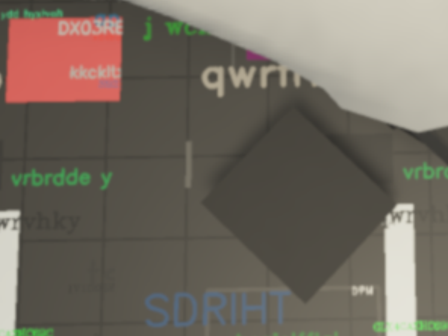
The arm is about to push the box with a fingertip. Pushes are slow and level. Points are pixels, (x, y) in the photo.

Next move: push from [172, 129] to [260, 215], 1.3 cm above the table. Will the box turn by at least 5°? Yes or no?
Yes
